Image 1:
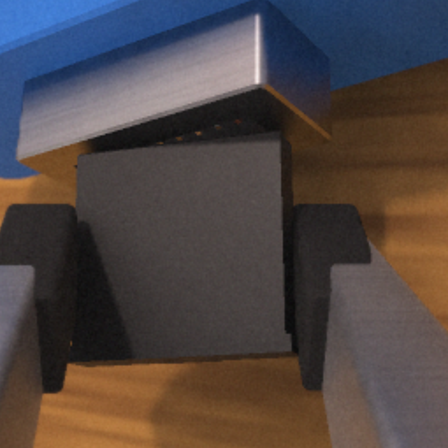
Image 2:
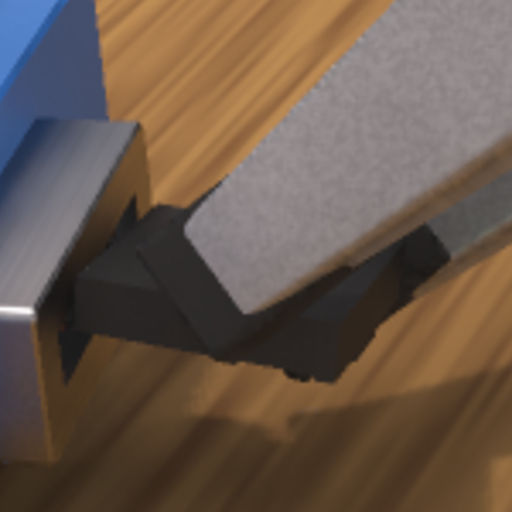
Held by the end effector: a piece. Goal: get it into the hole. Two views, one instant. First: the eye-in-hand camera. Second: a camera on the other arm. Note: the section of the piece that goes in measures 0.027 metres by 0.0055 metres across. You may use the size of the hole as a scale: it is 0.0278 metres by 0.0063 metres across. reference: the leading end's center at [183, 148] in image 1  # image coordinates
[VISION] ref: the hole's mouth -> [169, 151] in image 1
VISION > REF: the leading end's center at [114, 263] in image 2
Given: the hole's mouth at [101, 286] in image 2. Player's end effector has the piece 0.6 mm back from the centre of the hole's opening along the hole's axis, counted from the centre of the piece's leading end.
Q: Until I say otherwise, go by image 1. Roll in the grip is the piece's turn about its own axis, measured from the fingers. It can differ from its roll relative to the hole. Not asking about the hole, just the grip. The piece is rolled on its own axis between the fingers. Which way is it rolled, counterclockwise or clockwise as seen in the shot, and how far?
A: Counterclockwise, 21°
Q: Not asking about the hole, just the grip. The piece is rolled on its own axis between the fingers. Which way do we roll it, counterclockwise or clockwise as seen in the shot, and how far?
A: Clockwise, 21°
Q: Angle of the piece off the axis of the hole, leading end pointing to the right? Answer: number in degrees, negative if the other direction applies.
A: -2
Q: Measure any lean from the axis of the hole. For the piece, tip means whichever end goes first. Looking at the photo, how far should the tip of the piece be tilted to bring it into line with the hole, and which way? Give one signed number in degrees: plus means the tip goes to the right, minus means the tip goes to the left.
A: 2°
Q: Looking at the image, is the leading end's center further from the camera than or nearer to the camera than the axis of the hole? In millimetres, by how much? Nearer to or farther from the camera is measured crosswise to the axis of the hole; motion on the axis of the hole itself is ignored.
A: 2.5 mm nearer
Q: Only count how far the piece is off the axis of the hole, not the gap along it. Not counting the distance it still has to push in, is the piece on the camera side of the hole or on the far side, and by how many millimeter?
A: On the camera side, 2.5 mm.
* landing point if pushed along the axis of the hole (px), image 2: [108, 263]
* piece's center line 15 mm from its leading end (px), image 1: [183, 264]
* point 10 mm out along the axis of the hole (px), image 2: [197, 292]
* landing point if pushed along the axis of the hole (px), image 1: [183, 143]
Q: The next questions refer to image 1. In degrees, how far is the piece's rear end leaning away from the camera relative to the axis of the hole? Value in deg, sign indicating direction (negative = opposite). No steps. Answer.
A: 7
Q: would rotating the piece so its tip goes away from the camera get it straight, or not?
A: yes
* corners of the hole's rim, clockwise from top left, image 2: [135, 191], [141, 243], [64, 389], [57, 333]
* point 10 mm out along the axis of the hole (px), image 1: [167, 223]
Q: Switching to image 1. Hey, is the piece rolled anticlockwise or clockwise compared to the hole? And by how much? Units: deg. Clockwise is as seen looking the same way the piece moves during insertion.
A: 14 degrees clockwise
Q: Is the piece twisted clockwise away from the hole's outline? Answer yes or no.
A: Yes
